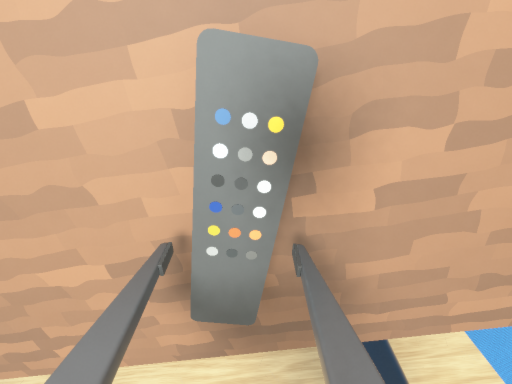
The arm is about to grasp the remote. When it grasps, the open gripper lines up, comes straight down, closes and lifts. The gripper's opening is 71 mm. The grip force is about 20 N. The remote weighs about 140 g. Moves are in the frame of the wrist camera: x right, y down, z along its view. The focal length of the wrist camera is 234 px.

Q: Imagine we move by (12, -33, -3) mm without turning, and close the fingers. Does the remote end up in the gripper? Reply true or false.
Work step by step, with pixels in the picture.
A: Open fingertips: (191, 191) and (313, 193)
Their height above the table: 7 mm
Way in: clear.
The fingers overlap it by 12 mm from their tips.
Width at the pads: 49 mm
Once gripped, the pads press on it about 10° from head-on.
Weight: about 140 g
Center of mass: (236, 217), 16 mm horizontally from the middle of where it's gripped
The pads can hold that.
Answer: true
